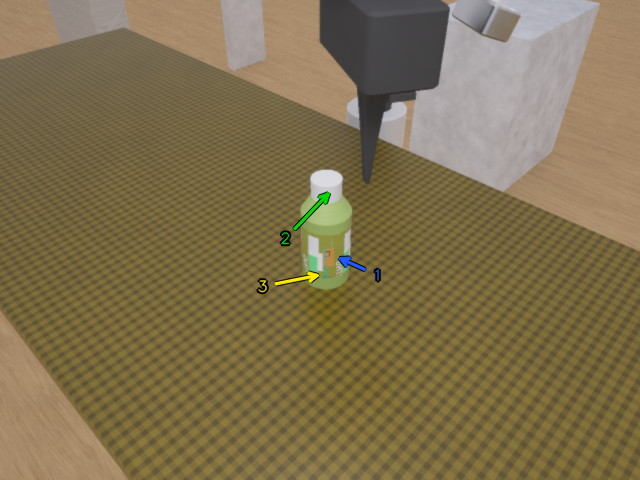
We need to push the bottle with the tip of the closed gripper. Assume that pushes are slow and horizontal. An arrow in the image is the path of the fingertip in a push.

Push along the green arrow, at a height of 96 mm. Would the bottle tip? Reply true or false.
true

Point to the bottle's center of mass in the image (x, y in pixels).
(326, 235)
